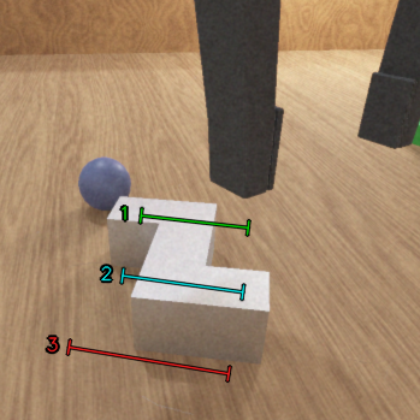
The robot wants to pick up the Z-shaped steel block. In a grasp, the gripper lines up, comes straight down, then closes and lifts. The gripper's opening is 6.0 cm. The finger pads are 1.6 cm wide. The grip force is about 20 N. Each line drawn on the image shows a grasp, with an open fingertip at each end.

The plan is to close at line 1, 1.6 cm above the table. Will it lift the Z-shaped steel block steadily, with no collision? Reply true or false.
false
